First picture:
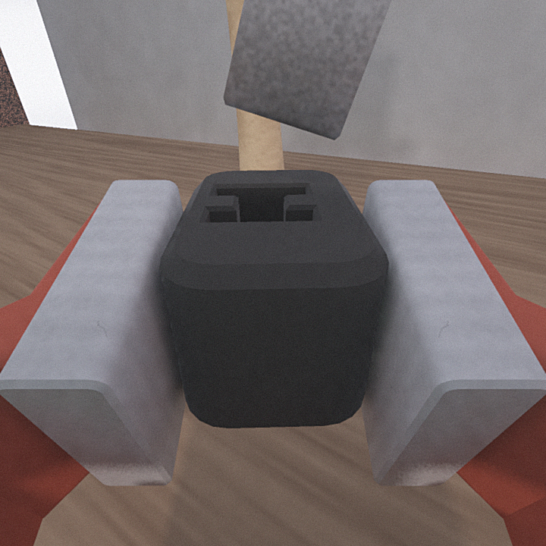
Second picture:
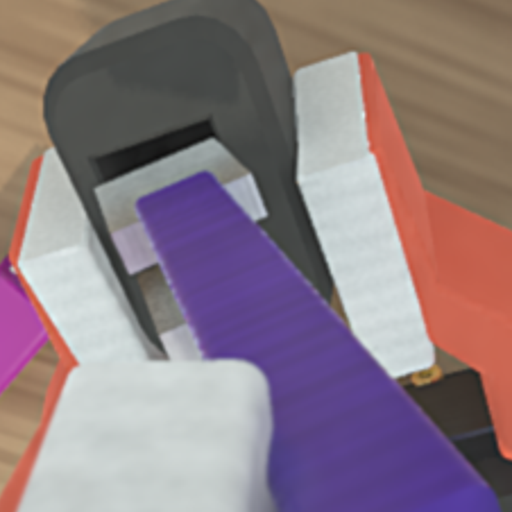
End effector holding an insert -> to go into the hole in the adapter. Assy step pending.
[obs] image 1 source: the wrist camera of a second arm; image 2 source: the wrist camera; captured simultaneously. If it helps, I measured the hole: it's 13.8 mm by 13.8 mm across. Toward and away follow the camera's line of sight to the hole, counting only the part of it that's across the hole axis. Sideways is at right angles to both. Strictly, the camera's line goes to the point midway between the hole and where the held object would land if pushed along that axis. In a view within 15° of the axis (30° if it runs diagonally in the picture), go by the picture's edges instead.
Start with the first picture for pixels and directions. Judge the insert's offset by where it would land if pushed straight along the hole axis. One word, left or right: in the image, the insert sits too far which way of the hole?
right
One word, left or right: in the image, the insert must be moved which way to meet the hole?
left
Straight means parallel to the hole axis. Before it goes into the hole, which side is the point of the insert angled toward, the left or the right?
It's angled toward the left.
